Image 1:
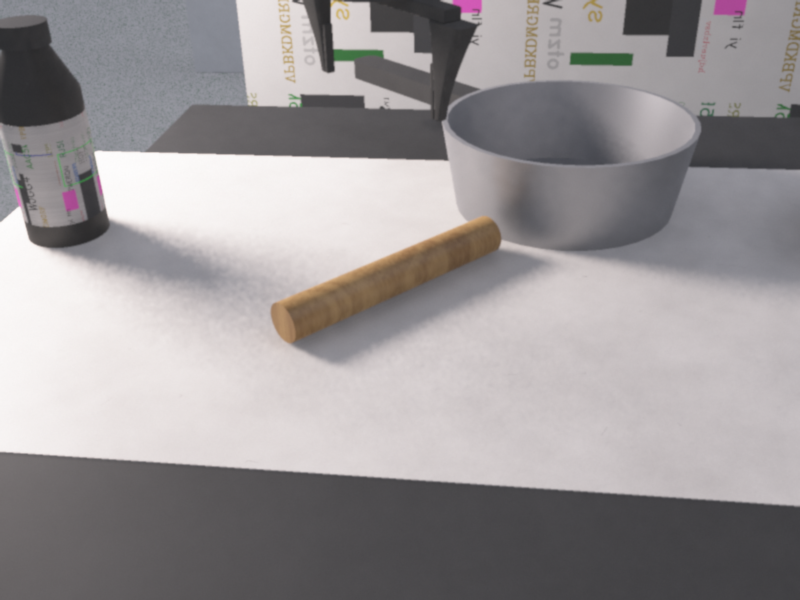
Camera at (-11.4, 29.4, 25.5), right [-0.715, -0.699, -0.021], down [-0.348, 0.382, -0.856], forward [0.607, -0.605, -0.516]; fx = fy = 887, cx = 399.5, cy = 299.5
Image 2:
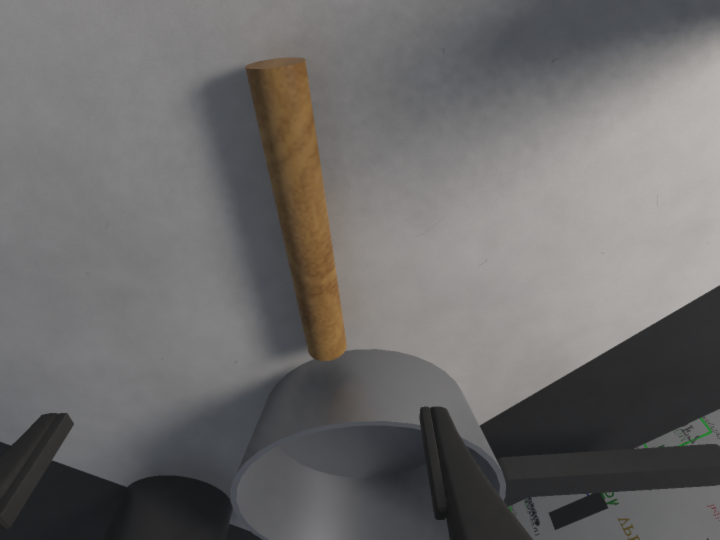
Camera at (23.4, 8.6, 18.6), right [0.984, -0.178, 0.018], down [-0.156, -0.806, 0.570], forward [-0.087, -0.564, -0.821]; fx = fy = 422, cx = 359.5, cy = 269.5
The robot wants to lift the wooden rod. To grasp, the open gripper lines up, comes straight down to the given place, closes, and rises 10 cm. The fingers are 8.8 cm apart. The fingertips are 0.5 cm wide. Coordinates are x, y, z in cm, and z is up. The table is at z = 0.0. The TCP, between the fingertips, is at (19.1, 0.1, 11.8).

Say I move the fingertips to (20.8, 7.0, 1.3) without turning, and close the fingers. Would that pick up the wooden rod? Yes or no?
No

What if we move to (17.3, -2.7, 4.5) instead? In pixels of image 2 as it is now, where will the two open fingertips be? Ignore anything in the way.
(162, 318) and (363, 315)

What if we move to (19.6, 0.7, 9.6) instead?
(119, 335) and (424, 331)

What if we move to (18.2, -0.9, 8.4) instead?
(119, 352) and (382, 348)

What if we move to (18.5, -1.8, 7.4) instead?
(154, 346) and (393, 342)

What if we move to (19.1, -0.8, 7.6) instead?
(152, 328) and (405, 324)

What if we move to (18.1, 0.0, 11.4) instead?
(50, 411) and (381, 405)
